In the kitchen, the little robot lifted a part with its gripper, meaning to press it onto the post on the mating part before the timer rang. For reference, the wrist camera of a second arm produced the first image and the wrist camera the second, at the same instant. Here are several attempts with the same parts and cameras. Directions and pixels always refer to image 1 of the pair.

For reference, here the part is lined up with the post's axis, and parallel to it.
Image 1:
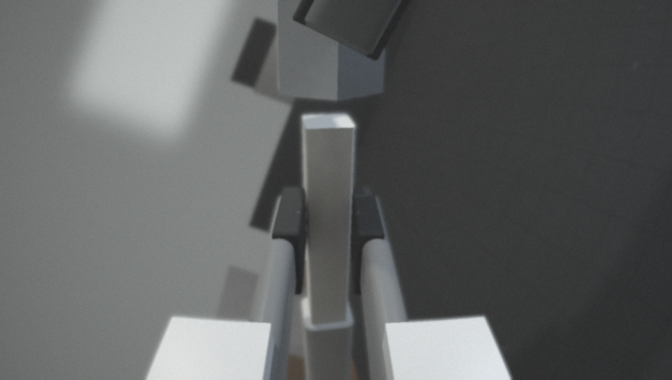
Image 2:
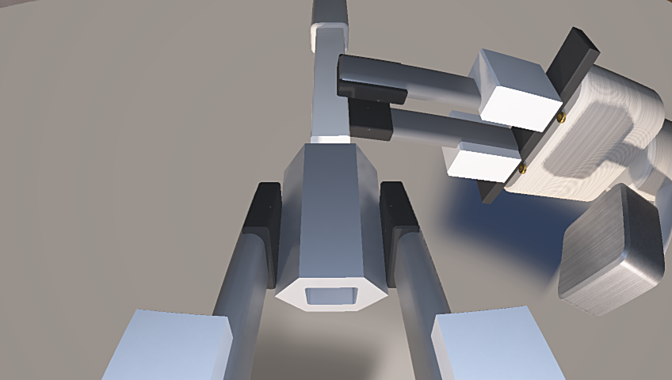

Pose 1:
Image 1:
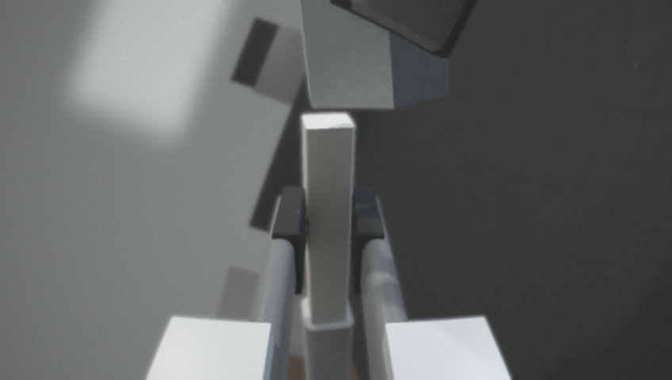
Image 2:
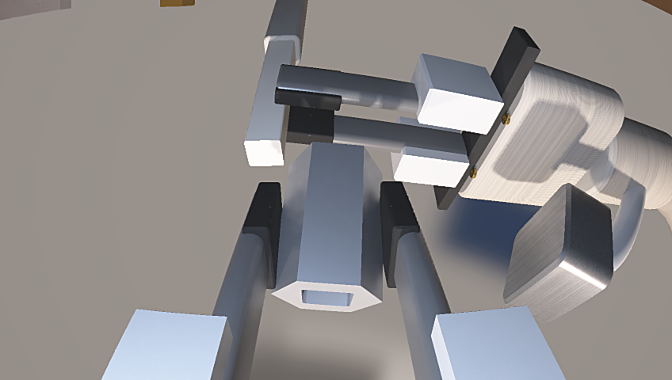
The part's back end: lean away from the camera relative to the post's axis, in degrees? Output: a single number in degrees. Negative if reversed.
3

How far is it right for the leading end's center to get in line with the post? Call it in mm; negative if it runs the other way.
-11

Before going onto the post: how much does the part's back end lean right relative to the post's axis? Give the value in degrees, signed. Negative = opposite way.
-6
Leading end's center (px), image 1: (374, 95)
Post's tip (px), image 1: (327, 120)

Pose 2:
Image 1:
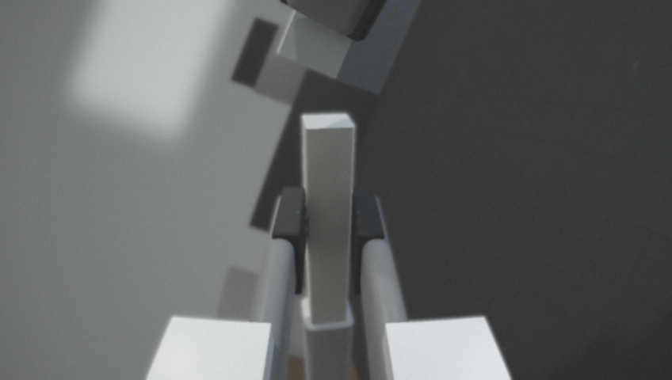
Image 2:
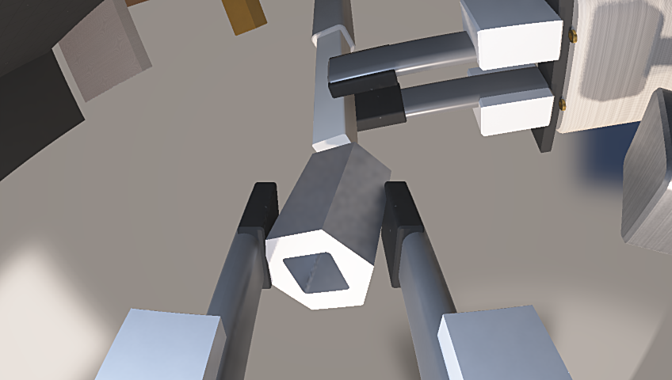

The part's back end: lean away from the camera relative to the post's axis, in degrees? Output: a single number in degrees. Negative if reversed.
8

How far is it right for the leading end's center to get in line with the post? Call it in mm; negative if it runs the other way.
1

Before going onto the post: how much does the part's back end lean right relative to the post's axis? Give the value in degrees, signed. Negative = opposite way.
22
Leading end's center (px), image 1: (325, 72)
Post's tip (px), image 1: (327, 120)

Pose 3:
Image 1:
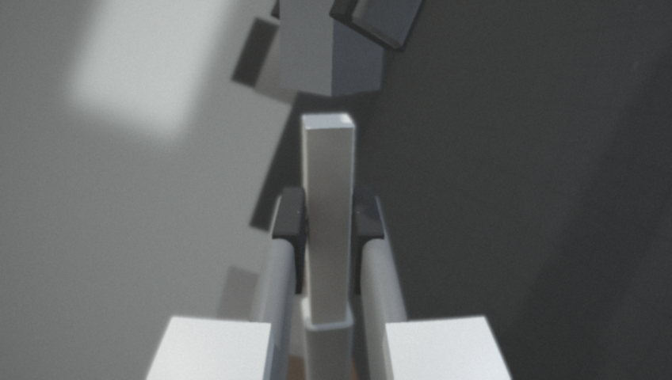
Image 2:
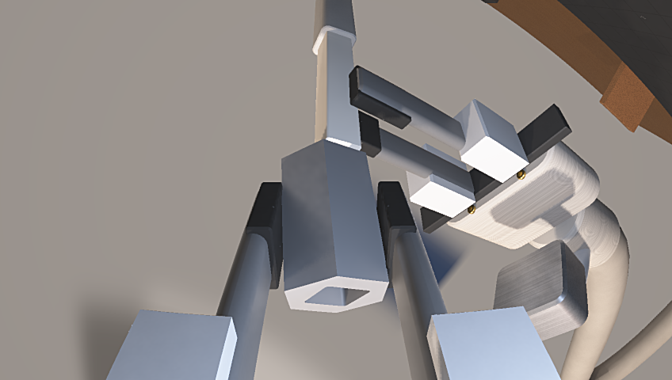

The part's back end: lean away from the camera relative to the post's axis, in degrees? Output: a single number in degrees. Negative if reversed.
-5

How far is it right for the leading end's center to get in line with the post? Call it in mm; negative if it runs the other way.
-1

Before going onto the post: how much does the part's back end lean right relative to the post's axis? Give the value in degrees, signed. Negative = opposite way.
1
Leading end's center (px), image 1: (330, 81)
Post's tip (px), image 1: (327, 120)

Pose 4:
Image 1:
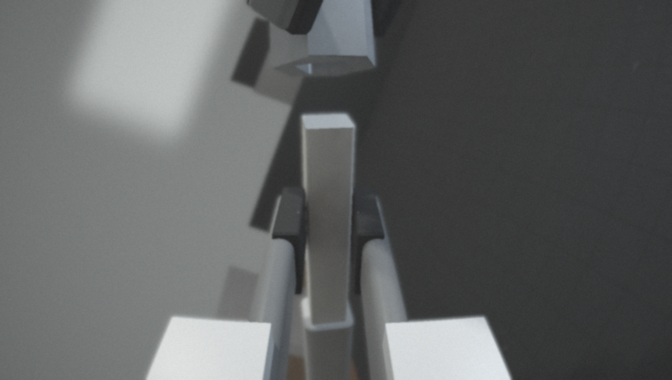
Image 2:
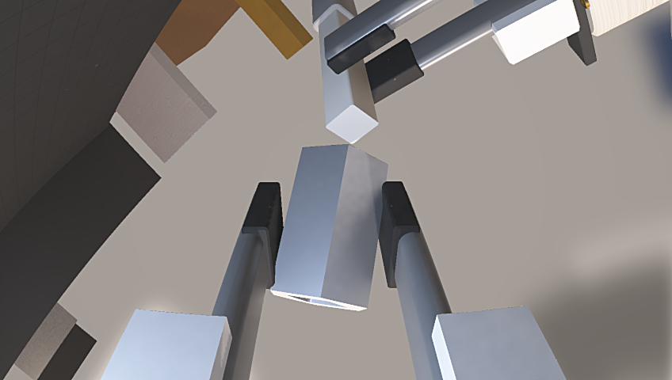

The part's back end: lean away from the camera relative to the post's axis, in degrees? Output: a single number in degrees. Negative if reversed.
21

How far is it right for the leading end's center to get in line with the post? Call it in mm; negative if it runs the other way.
1

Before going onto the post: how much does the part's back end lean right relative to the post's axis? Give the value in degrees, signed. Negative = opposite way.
-3
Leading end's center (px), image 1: (325, 67)
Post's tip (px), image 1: (327, 120)
